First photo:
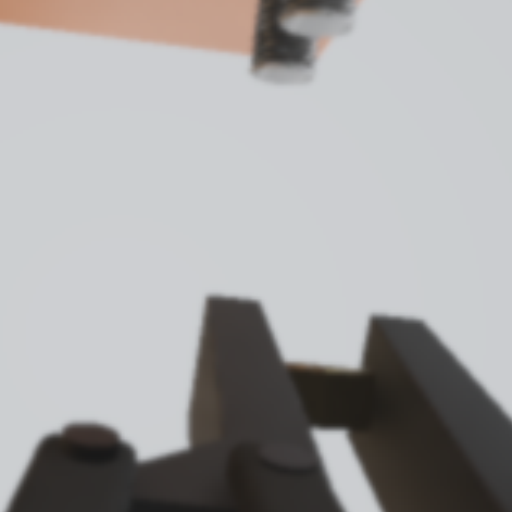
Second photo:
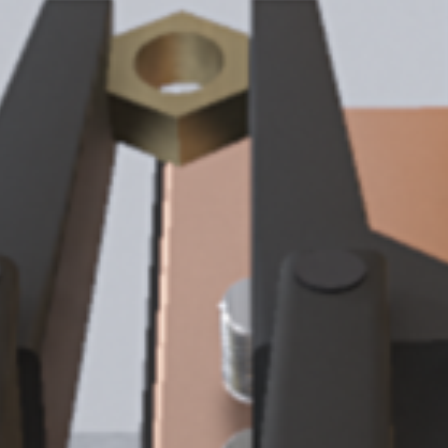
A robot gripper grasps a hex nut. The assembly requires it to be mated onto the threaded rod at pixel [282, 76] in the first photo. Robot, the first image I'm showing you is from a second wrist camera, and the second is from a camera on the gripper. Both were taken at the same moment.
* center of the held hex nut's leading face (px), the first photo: (313, 365)
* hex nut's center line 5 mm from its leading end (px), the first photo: (309, 408)
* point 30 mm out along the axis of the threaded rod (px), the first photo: (255, 329)
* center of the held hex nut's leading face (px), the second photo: (182, 114)
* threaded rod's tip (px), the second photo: (256, 303)
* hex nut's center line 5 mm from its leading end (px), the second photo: (180, 75)
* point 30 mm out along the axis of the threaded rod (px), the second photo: (256, 129)
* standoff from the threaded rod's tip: 33.3 mm
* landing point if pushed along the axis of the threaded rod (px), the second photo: (193, 310)
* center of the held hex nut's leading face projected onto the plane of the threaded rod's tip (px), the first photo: (342, 82)
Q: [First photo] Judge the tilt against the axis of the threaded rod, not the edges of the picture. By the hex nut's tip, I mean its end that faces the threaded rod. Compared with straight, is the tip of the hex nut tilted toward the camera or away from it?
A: The tip is tilted 5° toward the camera.
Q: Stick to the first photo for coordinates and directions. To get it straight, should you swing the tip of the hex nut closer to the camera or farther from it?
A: farther
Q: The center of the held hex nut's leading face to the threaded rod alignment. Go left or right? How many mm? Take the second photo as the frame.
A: right, 7.0 mm
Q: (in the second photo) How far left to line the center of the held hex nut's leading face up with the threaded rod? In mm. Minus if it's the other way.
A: -7.0
